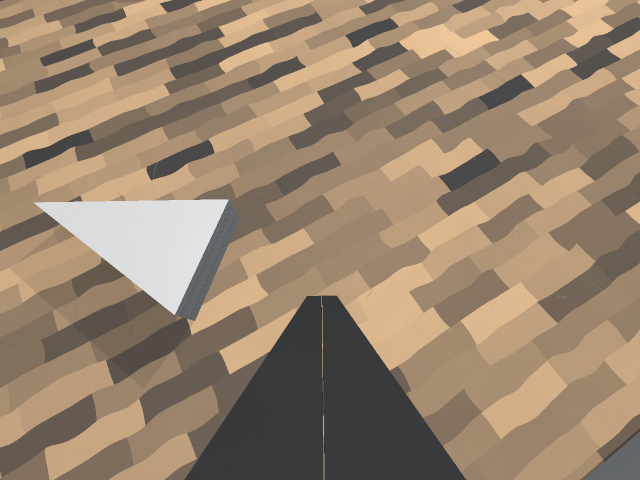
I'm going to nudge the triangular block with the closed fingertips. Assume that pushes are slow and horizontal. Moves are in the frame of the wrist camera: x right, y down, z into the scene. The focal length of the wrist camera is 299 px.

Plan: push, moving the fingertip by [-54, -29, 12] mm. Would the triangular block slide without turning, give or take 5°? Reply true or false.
false
